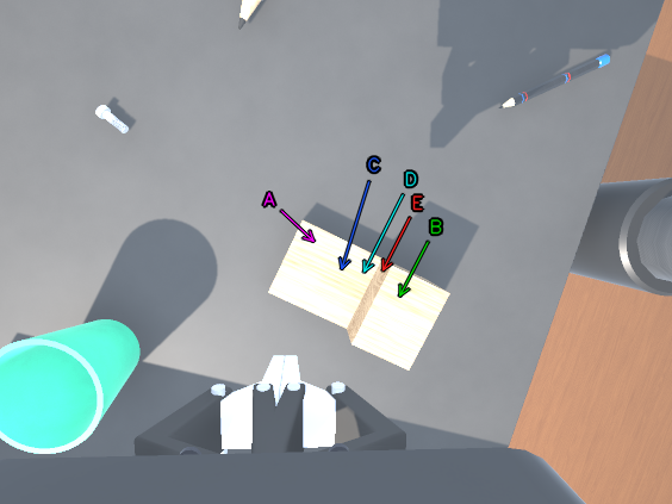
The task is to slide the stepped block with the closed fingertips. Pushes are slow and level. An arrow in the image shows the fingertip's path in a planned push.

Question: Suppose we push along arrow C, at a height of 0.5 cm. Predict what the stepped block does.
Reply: It slides, and turns counterclockwise by about 20° (seen from above).

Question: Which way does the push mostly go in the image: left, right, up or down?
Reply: down

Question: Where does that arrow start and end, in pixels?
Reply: From [369, 181] to [341, 268]
